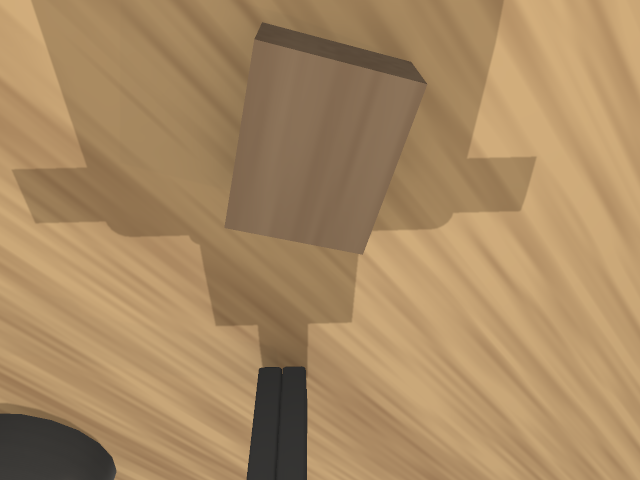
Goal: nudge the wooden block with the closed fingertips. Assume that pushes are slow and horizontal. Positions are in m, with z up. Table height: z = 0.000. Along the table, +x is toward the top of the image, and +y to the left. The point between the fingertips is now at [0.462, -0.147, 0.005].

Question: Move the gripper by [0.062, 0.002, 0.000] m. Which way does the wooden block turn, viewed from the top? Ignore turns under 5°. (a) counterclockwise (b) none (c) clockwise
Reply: c
